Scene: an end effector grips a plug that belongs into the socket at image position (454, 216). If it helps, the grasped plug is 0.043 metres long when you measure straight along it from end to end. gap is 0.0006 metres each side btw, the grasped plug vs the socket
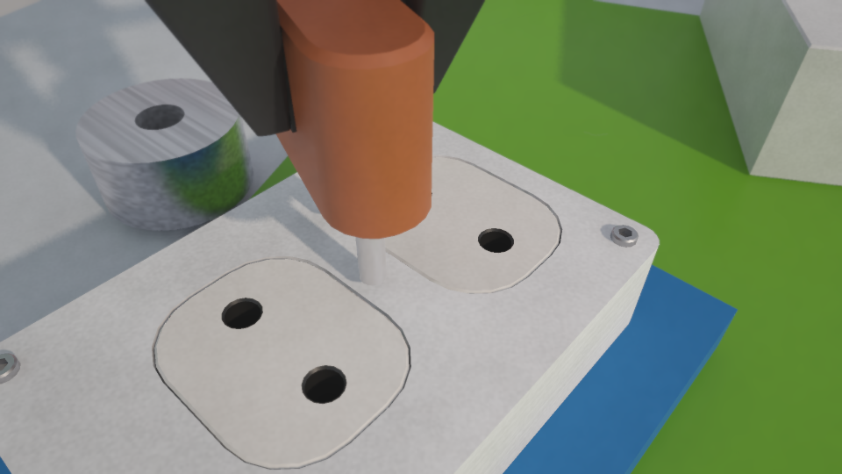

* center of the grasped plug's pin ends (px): (351, 241)
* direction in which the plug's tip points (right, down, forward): [0.00, 0.74, 0.68]
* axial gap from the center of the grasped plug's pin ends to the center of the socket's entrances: 2 mm
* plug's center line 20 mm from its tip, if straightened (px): (342, 142)
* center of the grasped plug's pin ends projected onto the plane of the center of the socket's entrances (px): (352, 248)
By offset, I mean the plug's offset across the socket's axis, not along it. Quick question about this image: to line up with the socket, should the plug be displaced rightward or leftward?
It should be displaced rightward.
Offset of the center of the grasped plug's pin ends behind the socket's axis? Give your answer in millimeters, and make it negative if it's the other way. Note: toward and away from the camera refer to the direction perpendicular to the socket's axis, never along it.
-8
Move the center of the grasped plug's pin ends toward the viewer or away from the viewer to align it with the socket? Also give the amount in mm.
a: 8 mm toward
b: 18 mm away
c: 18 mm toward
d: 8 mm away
d
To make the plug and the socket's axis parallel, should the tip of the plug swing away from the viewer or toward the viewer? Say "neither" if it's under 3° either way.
neither
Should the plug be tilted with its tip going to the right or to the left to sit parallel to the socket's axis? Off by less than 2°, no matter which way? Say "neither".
neither
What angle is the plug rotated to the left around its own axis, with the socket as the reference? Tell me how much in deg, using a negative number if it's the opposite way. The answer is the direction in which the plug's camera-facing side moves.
22
